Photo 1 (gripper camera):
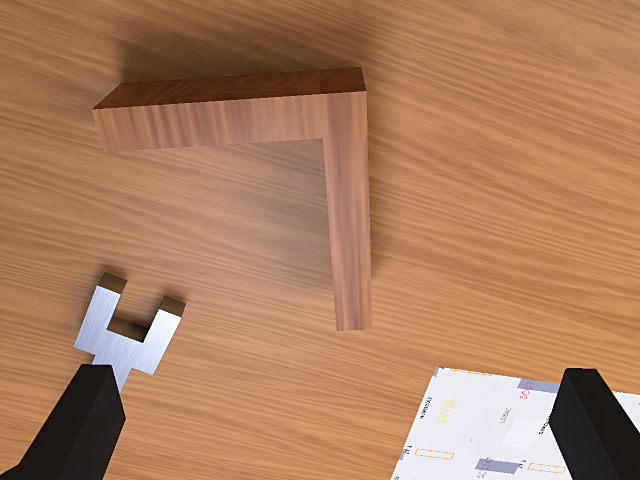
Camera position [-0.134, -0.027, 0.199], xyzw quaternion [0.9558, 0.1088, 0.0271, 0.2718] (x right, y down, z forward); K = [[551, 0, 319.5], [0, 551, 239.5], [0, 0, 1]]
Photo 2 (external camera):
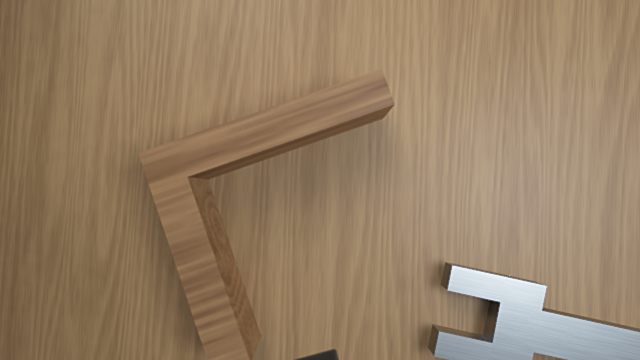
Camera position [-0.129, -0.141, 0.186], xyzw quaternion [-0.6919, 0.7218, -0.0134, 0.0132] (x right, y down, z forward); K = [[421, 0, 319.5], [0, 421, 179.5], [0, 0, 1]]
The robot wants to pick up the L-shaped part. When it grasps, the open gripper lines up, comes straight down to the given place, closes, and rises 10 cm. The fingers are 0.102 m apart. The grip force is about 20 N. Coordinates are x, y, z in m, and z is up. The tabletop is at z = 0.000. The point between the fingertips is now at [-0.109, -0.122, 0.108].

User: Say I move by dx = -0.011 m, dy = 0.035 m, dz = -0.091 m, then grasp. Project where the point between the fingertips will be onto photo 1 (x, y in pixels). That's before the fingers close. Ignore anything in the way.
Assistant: [326, 113]

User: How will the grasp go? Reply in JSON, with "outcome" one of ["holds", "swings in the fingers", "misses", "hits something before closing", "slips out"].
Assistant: {"outcome": "hits something before closing"}
